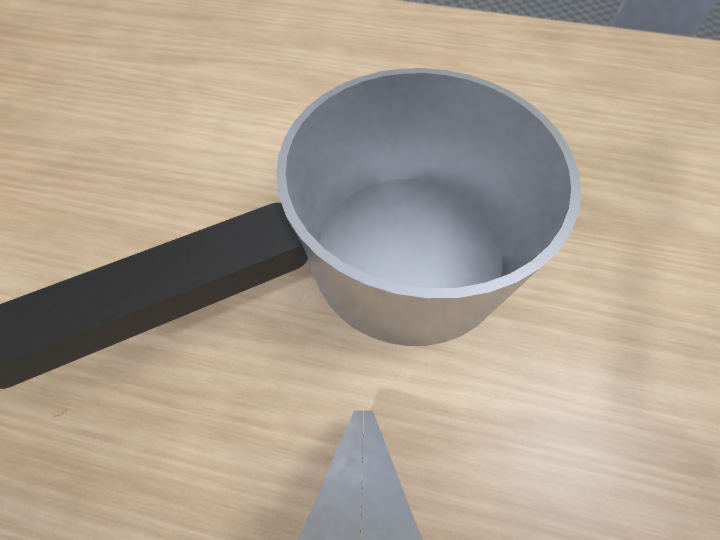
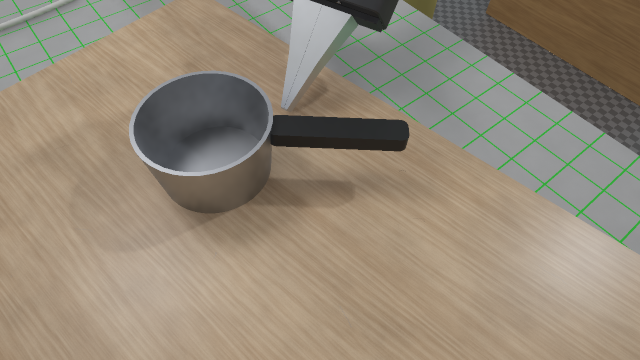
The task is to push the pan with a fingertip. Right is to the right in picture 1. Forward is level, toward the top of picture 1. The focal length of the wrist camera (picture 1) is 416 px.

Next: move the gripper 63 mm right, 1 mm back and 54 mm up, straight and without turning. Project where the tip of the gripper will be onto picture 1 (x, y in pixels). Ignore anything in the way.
[588, 391]

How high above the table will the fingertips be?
64 mm

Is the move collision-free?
Yes.

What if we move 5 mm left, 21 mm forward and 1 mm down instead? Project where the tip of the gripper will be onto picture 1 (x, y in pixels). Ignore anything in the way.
[352, 370]

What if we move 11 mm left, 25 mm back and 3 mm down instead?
[334, 493]
